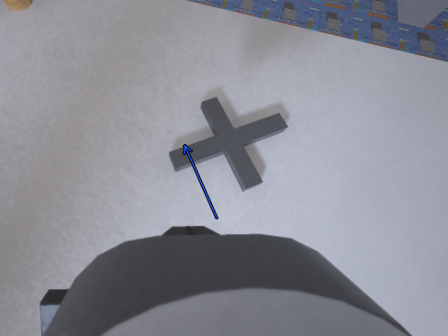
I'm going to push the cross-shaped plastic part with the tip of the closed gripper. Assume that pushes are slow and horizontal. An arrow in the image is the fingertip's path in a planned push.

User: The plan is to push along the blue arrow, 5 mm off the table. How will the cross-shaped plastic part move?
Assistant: It slides, and turns clockwise by about 20° (seen from above).
